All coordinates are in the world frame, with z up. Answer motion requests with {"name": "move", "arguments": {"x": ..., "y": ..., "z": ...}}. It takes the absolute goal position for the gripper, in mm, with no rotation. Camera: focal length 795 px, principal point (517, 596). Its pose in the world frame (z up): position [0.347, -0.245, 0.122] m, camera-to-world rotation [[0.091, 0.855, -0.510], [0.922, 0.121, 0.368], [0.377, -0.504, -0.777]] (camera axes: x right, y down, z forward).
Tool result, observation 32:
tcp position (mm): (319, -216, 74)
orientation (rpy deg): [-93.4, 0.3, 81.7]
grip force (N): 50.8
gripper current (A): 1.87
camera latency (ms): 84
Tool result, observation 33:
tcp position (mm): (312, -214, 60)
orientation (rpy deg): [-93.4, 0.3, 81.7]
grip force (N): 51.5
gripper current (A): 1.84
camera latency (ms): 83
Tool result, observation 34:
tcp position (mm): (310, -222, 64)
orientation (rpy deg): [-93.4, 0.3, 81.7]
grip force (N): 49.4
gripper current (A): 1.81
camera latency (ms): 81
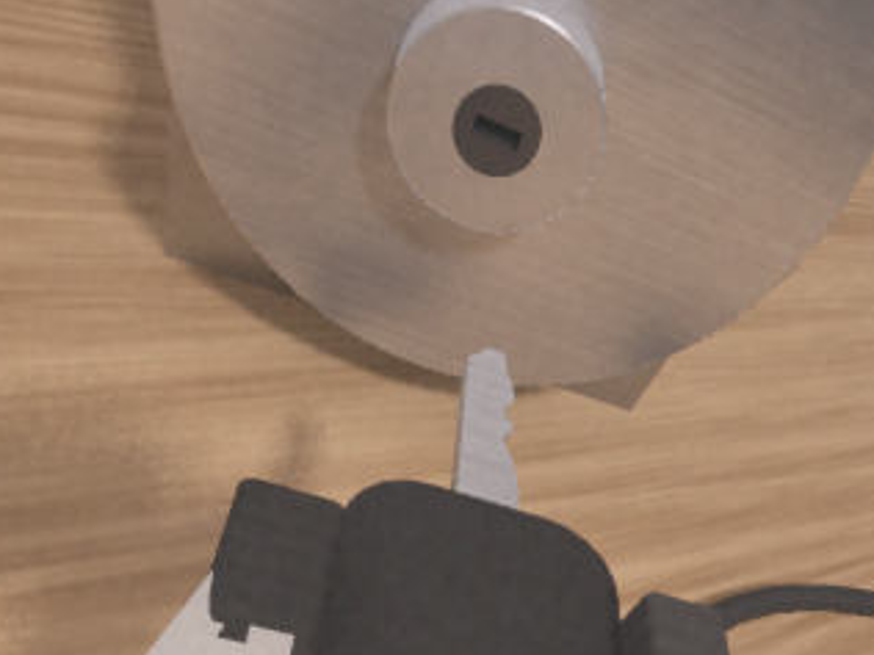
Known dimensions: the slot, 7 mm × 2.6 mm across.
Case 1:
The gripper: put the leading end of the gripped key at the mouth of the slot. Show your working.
Now at (310, -222, 64)
Move by (-42, 2, 4)
x: 310 - 42 = 268
y: -222 + 2 = -220
z: 64 + 4 = 68
So: {"name": "move", "arguments": {"x": 268, "y": -220, "z": 68}}
